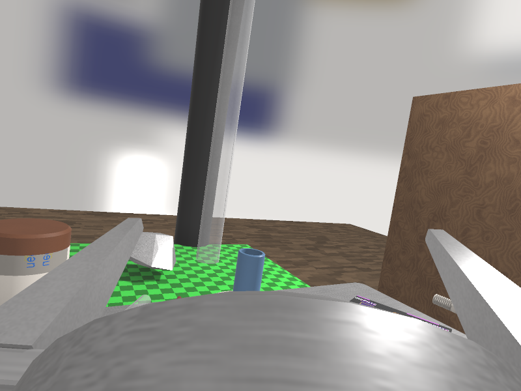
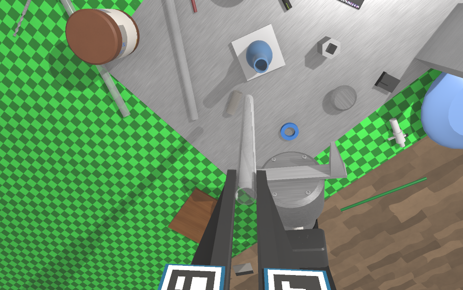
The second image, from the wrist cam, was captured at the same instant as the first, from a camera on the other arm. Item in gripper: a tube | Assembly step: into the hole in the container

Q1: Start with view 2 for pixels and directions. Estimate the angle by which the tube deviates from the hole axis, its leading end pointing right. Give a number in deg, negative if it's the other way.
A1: 0.1

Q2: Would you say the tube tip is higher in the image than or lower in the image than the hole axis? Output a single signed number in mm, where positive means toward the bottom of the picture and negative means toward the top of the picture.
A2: 32.4

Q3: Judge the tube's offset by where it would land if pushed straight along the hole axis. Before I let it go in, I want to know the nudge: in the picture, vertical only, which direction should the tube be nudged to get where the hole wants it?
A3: Up

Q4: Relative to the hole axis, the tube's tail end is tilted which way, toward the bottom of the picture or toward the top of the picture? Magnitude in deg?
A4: 1.2° up
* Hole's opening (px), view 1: (251, 252)
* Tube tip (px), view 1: (207, 260)
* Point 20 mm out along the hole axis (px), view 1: (257, 214)
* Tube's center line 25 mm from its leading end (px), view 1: (215, 203)
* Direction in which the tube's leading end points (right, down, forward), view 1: [-0.14, 0.99, 0.08]
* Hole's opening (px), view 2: (261, 65)
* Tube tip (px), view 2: (248, 99)
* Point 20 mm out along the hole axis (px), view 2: (261, 69)
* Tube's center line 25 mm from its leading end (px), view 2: (248, 106)
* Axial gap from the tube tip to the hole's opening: 1.6 mm
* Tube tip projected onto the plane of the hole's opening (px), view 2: (248, 99)
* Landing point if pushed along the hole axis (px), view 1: (206, 263)
